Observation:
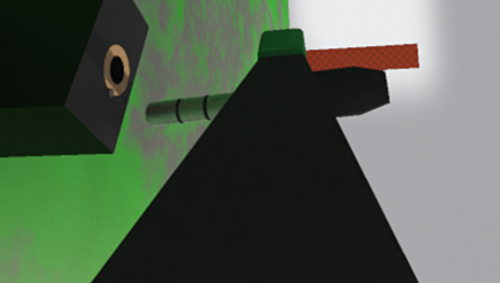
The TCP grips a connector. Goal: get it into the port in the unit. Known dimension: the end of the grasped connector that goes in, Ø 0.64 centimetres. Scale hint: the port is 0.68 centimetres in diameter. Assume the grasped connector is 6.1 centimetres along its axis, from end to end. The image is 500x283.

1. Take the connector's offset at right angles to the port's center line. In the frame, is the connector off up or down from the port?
down

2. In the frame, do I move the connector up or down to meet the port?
up

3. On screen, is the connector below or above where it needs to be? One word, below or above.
below

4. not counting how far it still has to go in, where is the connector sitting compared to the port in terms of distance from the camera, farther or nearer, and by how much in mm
farther, 14 mm

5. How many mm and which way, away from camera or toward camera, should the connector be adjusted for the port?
14 mm toward the camera.

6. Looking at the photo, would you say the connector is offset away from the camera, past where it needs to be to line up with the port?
Yes

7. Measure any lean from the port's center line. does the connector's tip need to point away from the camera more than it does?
no

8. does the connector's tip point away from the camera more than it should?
yes

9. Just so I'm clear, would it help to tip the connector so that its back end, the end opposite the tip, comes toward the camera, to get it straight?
No

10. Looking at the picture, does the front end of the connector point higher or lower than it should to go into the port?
lower

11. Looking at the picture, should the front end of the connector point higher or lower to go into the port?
higher

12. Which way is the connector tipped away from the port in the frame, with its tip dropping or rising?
dropping
